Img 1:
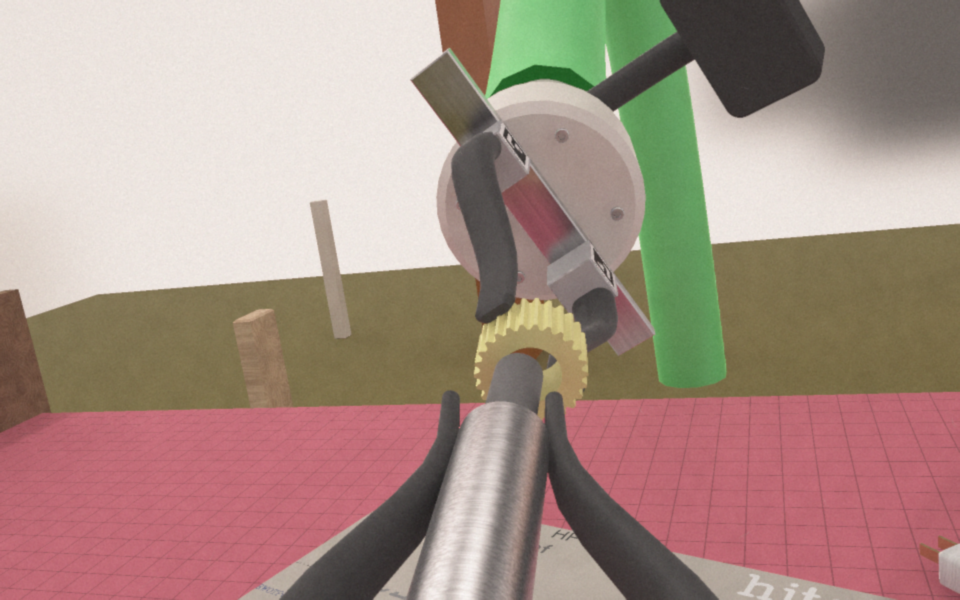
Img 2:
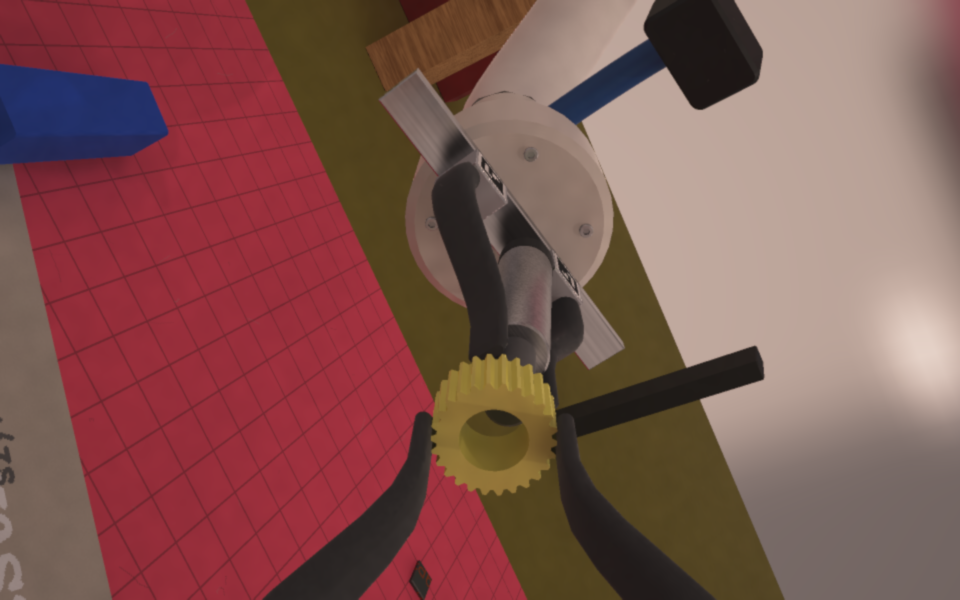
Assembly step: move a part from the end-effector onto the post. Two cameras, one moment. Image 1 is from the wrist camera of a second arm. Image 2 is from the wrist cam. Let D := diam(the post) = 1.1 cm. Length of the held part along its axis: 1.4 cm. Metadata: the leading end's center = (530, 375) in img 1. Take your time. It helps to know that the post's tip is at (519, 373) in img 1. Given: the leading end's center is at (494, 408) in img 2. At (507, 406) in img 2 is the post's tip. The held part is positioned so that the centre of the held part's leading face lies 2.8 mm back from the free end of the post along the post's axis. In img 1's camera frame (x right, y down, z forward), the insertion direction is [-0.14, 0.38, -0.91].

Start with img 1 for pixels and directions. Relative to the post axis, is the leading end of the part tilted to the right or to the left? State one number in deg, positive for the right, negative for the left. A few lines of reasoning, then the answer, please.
Leading end at (530, 375)
10 mm back along its center line: (531, 354)
If it were straight, that would be at (534, 355)
The difference has a component of 2.7 px to the left
At about 4.24 px/mm, that's 2.7 / 4.24 = 0.6 mm
Its back end leans asin(0.6 / 10) = 3° that way, so its leading end points to the right
So: 3

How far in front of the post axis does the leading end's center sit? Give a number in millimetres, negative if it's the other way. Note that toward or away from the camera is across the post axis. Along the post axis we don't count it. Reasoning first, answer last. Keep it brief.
Img 1: leading end at (530, 375), post at (519, 373)
Img 2: leading end at (494, 408), post at (507, 406)
Let g be the gap along the axis, d the offset away from img 1's camera, and s the offset to the right in img 1
s ≈ 2.6 mm
In img 1 it looks 0.2 mm out along the axis: 0.47 g - 0.88 d + 0.01 s = 0.2
In img 2 it looks 0.7 mm out along the axis: 0.46 g + 0.69 d - 0.56 s = 0.7
Solving: g = 2.8 mm, d = 1.3 mm
So: -1.3
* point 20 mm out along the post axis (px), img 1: (527, 335)
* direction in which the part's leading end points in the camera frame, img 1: [-0.08, 0.42, -0.90]
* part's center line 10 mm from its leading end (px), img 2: (494, 431)
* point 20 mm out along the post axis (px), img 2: (502, 452)
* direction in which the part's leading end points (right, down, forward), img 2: [0.02, -0.36, 0.93]
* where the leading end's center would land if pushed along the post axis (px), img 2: (495, 402)
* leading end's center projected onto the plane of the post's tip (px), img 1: (529, 381)

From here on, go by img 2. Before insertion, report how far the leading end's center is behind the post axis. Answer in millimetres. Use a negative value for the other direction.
-0.6
